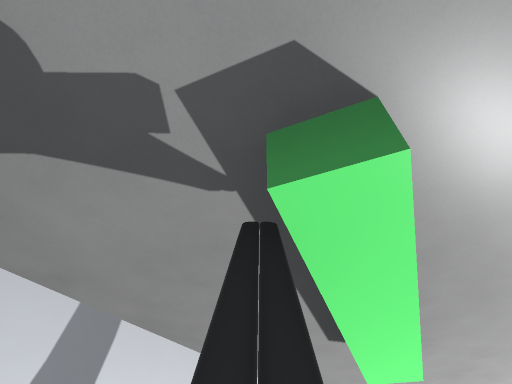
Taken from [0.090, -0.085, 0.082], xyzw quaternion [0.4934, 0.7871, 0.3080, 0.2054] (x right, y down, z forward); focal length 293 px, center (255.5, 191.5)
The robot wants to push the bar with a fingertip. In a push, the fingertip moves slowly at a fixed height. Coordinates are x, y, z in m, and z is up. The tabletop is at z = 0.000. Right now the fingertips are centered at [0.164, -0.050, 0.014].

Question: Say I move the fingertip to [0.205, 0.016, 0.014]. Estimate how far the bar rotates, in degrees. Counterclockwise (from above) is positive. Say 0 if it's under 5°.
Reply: 0

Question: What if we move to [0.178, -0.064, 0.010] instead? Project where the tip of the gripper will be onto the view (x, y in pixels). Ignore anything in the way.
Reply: [211, 229]
